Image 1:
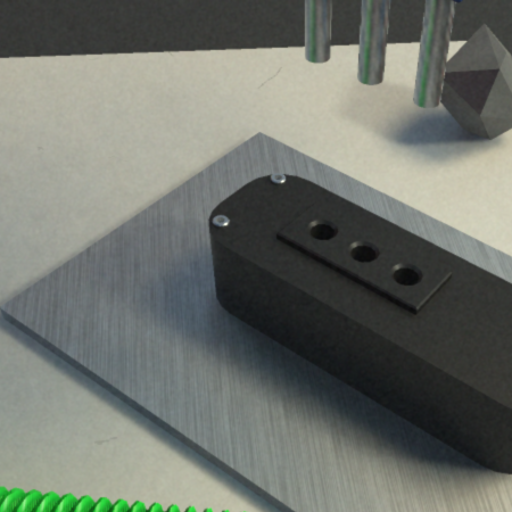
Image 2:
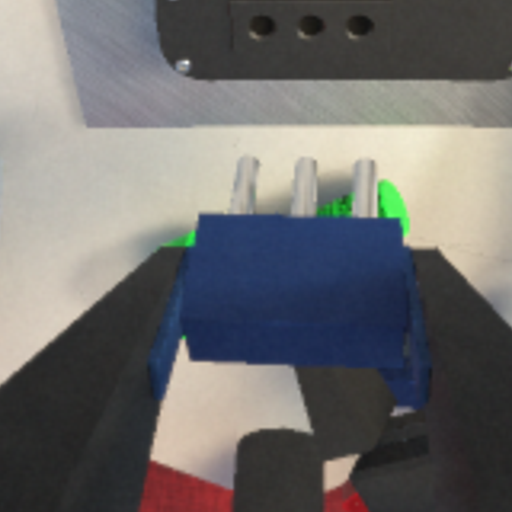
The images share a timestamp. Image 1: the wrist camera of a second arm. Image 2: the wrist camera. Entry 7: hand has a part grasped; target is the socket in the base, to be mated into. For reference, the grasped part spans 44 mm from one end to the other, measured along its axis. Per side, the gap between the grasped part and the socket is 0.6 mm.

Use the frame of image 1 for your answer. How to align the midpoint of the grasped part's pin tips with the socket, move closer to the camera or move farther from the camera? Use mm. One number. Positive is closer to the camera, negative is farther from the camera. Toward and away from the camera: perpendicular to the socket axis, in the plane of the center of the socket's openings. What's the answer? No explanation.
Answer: -4
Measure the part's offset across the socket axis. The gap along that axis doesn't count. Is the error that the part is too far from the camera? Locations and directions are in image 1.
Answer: No
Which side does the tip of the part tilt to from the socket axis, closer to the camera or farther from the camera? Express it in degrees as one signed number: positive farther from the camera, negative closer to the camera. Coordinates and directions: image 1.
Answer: -0.9
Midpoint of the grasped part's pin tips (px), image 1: [370, 78]
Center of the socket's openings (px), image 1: [363, 251]
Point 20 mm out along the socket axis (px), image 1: [372, 179]
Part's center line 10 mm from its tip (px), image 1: [374, 21]
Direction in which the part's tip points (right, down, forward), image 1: [-0.04, 0.61, 0.79]
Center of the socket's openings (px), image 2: [310, 27]
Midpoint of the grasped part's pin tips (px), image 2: [306, 164]
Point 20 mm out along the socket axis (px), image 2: [308, 75]
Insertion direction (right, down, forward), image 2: [0.00, -0.67, 0.74]
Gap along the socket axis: 44 mm
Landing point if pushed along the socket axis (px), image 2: [311, 43]
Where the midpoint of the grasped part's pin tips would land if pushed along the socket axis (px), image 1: [352, 262]
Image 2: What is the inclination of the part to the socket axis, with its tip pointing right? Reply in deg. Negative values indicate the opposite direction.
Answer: 1.6
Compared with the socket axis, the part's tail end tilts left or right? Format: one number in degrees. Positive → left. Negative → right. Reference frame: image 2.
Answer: 1.6
